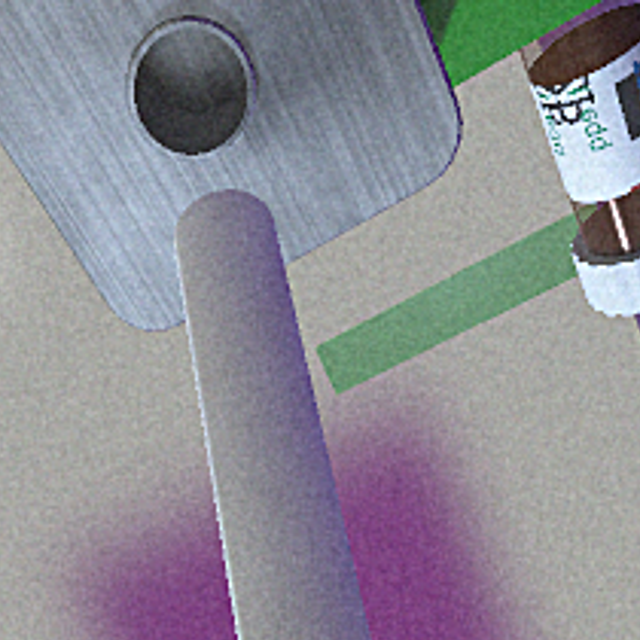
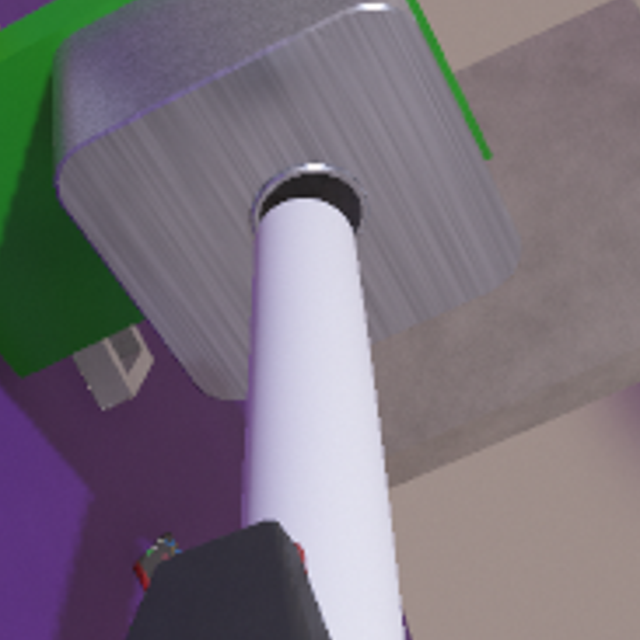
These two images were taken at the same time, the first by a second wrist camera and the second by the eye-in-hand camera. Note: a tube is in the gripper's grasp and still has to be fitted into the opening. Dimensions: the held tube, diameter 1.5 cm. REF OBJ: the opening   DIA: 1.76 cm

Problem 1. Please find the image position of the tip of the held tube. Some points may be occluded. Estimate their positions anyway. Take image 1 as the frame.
[224, 236]
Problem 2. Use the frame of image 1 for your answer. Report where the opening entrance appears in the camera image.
[190, 93]
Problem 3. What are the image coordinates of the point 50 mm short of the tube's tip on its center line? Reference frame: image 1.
[275, 496]
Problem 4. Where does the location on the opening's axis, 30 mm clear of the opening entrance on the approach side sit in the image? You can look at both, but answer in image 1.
[181, 166]
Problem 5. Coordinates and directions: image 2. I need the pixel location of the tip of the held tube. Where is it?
[304, 245]
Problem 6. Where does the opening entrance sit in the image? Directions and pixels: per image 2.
[310, 217]
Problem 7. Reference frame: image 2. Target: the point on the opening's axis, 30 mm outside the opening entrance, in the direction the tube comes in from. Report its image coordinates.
[340, 327]
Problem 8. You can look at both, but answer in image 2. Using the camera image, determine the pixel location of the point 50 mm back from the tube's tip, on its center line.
[311, 396]
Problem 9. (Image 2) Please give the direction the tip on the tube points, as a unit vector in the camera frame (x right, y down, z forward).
[0.12, -0.50, 0.86]
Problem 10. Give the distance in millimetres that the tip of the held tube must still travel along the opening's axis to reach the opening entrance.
25 mm
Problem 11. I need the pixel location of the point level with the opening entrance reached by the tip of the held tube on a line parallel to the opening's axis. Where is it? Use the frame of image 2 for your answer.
[281, 159]
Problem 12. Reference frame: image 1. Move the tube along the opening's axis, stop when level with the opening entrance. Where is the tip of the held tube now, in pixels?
[227, 173]
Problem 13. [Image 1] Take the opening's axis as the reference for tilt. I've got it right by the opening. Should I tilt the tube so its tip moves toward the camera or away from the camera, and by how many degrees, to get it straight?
Tip away from the camera, 13°
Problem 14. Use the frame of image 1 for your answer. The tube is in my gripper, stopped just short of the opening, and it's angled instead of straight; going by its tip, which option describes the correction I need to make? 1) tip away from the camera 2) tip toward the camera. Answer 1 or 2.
1
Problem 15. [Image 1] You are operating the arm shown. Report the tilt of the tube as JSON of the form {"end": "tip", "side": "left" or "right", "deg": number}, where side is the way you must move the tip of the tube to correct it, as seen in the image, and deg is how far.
{"end": "tip", "side": "right", "deg": 10}
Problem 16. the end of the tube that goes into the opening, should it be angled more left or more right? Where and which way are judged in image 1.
right
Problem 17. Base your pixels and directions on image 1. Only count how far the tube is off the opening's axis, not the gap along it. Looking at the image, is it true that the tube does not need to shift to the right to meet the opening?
Yes
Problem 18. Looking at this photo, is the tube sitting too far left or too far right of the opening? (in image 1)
It's sitting too far right.
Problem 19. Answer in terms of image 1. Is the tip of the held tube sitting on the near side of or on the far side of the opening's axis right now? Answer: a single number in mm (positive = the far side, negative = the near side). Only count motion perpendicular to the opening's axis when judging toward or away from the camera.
+11
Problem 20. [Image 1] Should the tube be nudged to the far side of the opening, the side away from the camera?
No
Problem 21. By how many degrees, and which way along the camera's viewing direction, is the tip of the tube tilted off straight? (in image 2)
16° away from the camera
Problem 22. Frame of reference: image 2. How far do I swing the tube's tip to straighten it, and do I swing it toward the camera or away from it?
16°, toward the camera
